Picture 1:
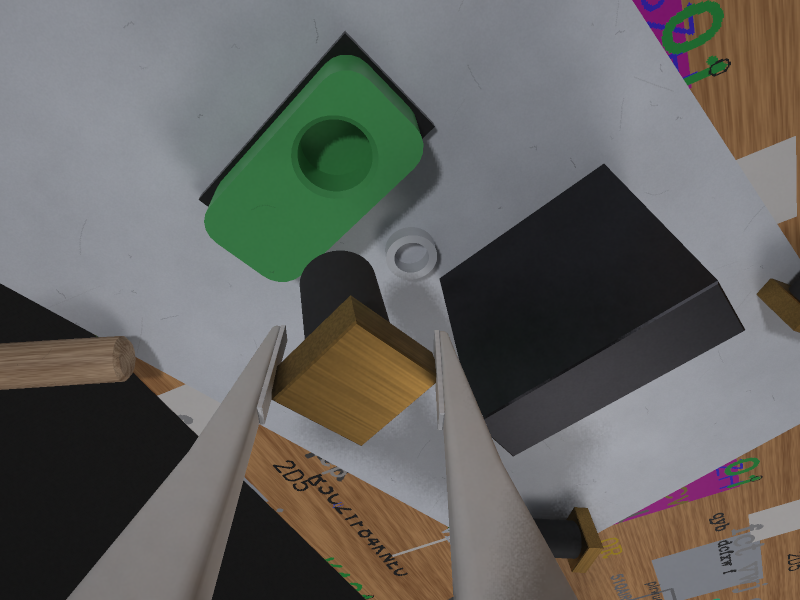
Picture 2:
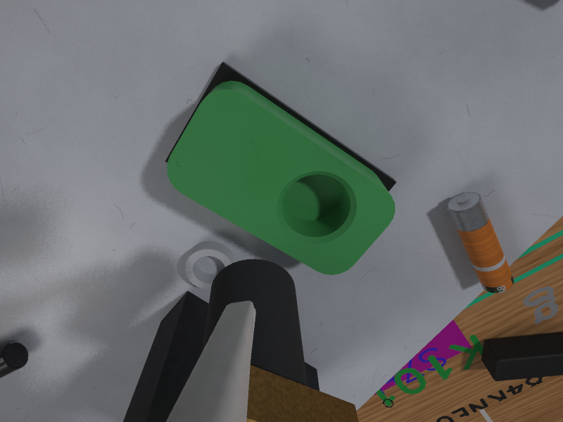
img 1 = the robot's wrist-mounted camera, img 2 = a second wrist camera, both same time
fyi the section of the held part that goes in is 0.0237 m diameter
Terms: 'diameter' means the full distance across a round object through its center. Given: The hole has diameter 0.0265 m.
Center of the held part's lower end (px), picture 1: (338, 283)
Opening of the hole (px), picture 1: (335, 158)
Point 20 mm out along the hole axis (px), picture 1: (334, 182)
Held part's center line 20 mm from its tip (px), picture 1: (345, 322)
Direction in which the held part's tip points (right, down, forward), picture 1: [-0.20, -0.56, 0.80]
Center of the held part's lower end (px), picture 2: (253, 292)
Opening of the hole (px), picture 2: (316, 209)
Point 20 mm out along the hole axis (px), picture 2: (322, 234)
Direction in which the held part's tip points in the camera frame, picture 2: [-0.06, -0.52, 0.85]
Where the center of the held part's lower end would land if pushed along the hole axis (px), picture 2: (258, 220)
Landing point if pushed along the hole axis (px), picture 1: (339, 217)

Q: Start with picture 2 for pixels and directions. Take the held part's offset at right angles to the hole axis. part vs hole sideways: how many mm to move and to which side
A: 22.6 mm, right

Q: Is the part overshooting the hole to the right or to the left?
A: left

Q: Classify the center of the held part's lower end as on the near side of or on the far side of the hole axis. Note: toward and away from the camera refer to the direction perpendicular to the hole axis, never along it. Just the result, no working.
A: Far side

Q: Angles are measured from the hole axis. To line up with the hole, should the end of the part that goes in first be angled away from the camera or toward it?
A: away

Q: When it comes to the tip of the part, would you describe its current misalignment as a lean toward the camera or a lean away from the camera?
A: Toward

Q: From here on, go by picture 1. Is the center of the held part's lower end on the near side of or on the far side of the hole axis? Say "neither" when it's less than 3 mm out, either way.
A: Far side

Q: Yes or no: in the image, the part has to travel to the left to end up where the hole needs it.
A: Yes

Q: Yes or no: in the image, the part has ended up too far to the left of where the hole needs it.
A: No
